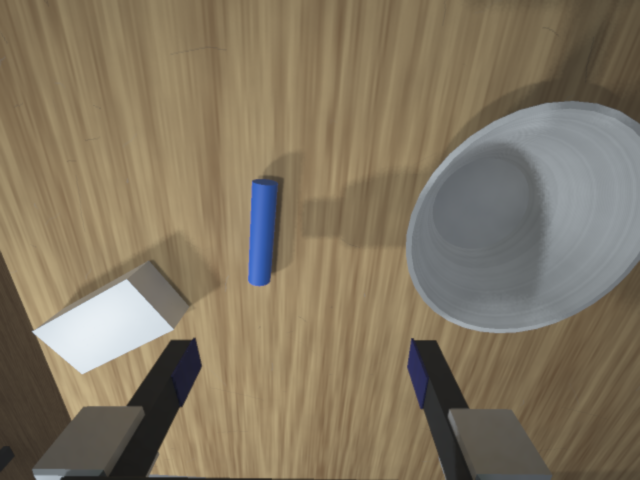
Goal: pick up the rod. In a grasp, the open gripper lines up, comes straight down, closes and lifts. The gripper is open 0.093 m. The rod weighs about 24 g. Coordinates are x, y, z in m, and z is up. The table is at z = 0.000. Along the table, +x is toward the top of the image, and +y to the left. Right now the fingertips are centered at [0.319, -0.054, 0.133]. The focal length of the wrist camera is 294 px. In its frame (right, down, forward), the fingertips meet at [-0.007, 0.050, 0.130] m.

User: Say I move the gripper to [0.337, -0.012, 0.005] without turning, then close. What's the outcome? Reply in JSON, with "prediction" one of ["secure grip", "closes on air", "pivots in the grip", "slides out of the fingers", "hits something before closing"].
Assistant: {"prediction": "secure grip"}

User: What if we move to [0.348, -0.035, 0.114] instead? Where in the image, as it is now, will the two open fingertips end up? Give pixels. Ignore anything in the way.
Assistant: [164, 272] and [363, 271]

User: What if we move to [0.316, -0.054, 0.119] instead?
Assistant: [211, 334] and [400, 335]

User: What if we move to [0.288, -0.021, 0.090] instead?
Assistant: [182, 336] and [330, 337]

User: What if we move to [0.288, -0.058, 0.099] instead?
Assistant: [236, 348] and [393, 348]

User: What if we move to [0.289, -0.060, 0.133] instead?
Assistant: [220, 399] and [412, 400]

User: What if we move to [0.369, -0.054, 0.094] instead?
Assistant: [213, 217] and [400, 216]

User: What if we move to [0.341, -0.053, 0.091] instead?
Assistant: [219, 264] and [390, 263]

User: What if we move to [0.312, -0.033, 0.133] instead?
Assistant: [156, 362] and [358, 363]
